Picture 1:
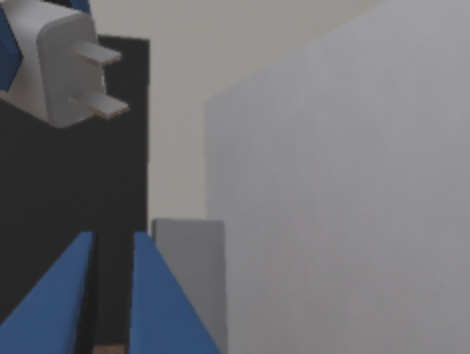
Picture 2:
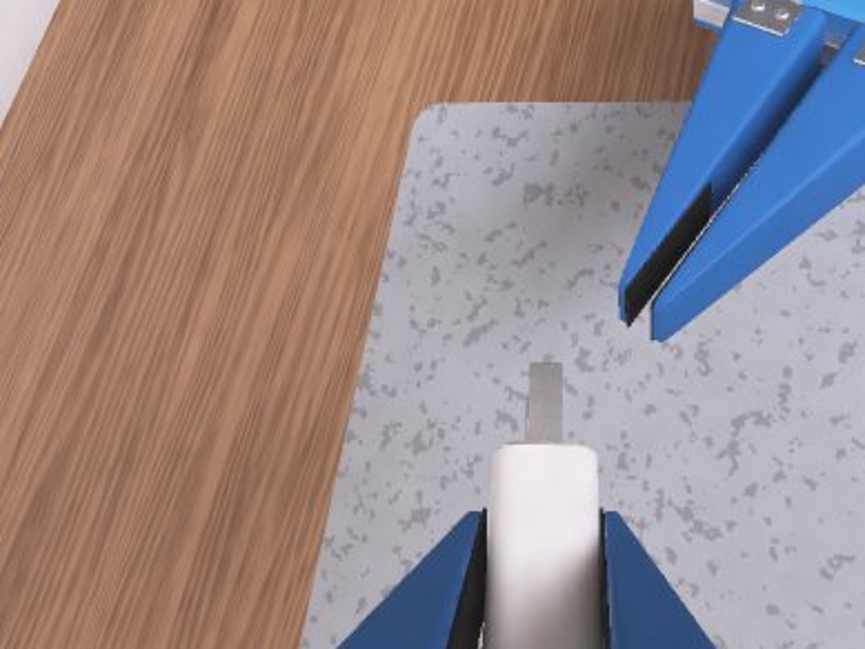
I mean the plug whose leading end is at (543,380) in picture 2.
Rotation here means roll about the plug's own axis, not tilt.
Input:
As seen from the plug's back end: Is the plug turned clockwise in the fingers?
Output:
yes
